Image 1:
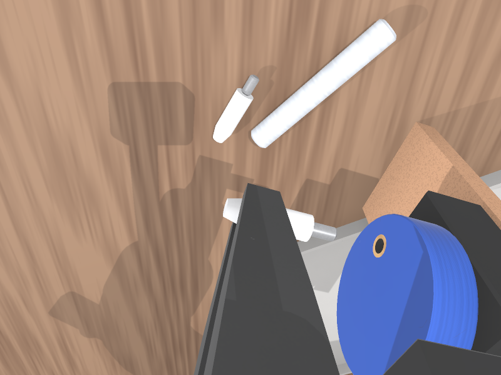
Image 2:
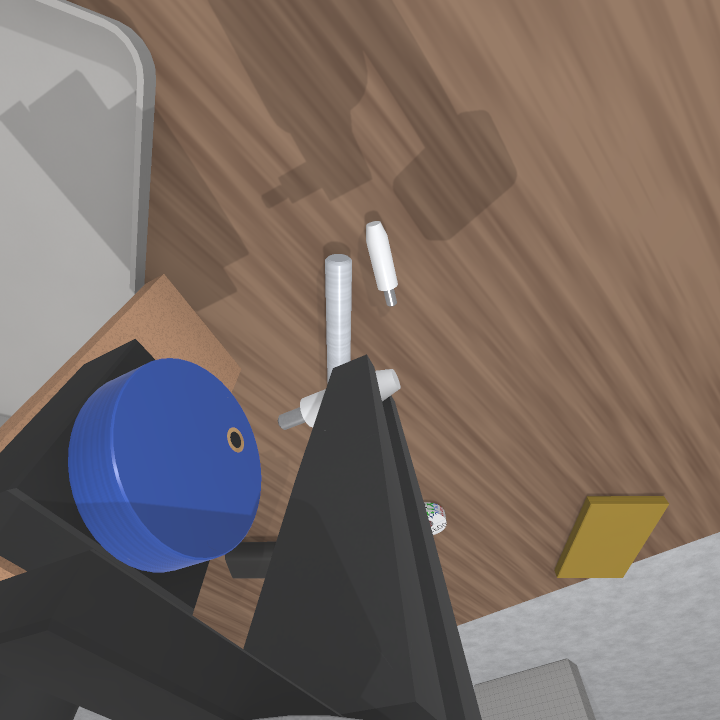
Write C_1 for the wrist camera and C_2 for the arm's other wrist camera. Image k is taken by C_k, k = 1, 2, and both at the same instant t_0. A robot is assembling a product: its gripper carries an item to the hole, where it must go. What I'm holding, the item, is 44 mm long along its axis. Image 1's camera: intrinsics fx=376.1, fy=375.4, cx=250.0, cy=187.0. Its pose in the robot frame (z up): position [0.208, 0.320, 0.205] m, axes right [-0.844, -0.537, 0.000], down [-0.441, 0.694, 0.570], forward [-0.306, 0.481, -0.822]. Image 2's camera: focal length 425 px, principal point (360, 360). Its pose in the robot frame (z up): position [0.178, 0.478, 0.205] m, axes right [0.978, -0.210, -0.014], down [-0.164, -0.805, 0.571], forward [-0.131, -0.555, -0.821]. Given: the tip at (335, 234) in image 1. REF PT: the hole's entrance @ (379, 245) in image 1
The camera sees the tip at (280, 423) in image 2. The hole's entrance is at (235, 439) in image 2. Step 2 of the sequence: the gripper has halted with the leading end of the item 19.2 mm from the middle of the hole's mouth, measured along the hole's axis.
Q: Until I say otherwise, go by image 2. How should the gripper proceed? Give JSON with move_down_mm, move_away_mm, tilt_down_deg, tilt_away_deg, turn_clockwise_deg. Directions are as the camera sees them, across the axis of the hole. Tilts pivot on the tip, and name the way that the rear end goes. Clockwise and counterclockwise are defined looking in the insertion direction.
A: {"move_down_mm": -0.2, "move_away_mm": 0.1, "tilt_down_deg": 0, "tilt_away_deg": 0, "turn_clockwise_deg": 0}
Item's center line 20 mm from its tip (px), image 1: (286, 222)
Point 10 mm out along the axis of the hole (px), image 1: (356, 240)
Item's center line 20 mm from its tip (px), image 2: (331, 403)
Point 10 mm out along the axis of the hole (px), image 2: (258, 430)
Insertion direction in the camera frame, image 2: [-0.89, 0.36, 0.27]
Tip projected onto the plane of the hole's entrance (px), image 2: (235, 440)
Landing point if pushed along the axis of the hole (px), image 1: (379, 246)
